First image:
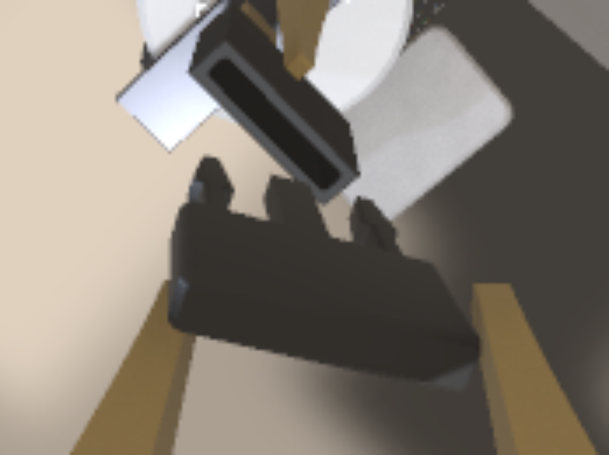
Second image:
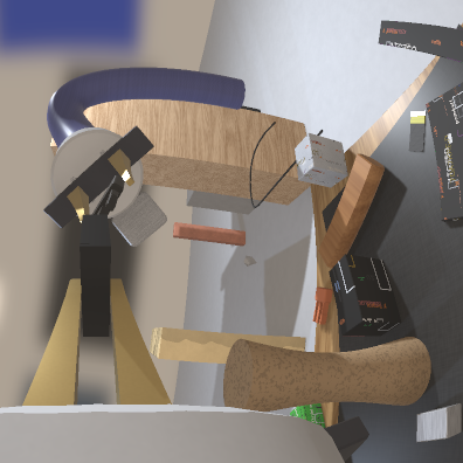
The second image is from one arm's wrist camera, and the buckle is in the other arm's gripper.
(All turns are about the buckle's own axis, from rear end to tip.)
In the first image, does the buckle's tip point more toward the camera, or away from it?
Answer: away
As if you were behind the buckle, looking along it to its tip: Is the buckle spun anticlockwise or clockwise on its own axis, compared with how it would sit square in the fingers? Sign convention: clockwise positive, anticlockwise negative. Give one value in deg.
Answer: +18
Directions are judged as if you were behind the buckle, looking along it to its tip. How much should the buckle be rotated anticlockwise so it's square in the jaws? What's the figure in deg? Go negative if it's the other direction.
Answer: +18
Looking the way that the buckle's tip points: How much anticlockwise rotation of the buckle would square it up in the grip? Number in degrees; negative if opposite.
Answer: +18
